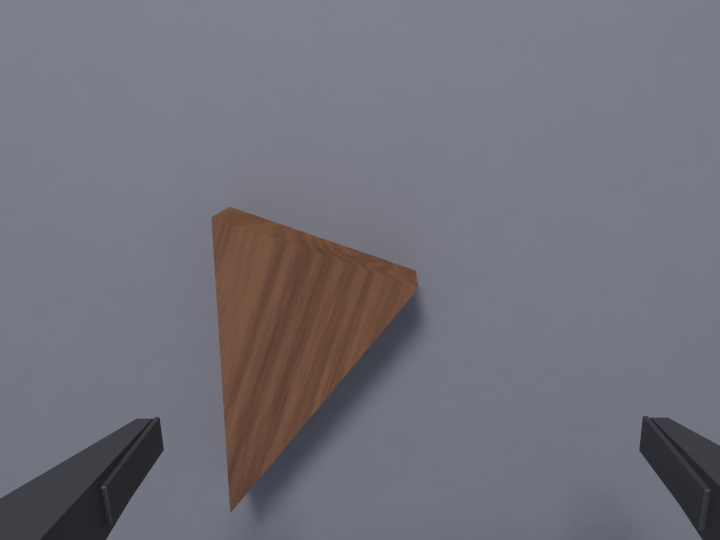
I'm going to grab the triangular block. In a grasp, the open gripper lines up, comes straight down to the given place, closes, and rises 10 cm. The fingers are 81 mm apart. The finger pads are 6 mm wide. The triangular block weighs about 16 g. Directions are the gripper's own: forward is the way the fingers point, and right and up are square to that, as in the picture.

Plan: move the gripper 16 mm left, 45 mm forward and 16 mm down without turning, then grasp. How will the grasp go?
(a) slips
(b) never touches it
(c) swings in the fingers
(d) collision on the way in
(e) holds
e
